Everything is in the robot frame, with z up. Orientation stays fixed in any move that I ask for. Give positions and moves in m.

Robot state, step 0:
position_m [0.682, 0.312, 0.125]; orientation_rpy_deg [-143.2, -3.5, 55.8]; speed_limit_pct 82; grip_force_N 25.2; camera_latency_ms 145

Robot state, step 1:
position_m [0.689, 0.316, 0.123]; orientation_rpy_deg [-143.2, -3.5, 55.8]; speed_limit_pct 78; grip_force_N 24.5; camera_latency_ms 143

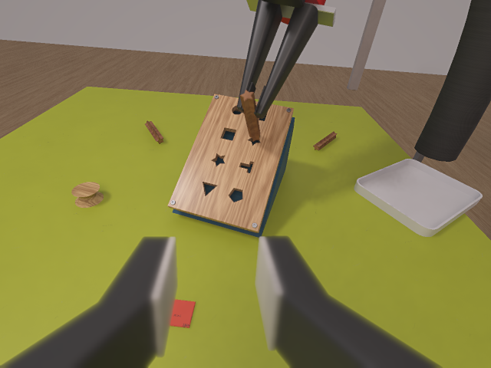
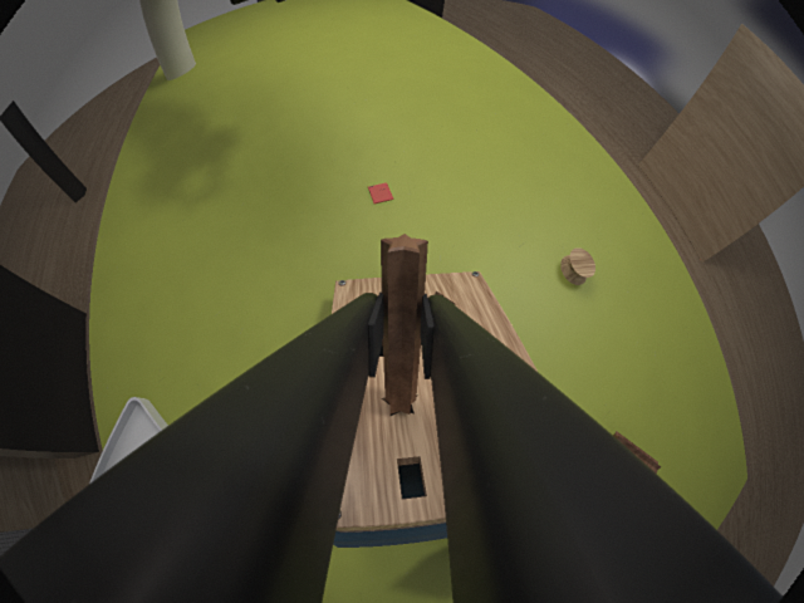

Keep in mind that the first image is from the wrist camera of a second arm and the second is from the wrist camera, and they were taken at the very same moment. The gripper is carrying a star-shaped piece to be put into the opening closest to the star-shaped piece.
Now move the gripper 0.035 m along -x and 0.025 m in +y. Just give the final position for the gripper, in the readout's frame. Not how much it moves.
[0.654, 0.341, 0.123]
